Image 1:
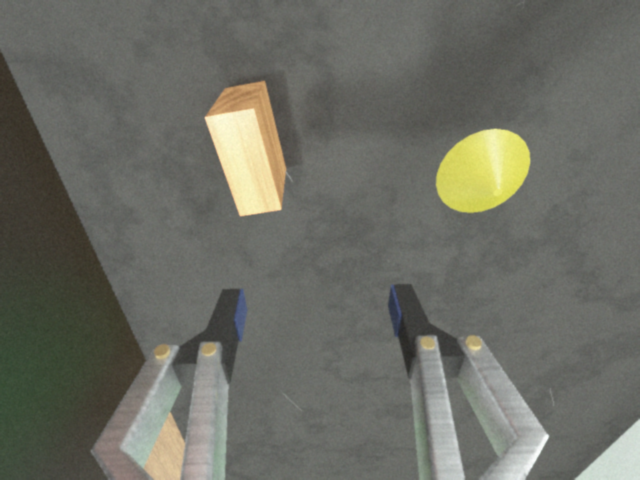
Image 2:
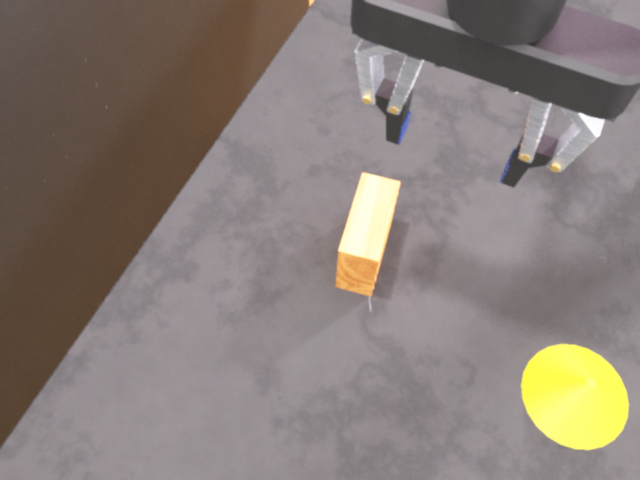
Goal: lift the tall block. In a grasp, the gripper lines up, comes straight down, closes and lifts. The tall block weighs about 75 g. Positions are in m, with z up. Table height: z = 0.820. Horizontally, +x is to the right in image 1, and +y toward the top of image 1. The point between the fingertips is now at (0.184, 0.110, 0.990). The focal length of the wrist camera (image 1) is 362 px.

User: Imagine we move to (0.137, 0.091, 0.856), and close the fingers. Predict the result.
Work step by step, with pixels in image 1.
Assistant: Open fingertips: (209, 184) and (289, 182)
Their height above the table: 0.036 m
Way in: clear.
The fingers overlap it by 0.027 m from their tips.
Width at the pads: 0.028 m
Once gripped, the pads press on it head-on.
Weight: about 75 g
Center of mass: (252, 147), 0.026 m horizontally from the middle of where it's gripped
The pads can hold that.
Answer: It's held firmly, and lifts cleanly.
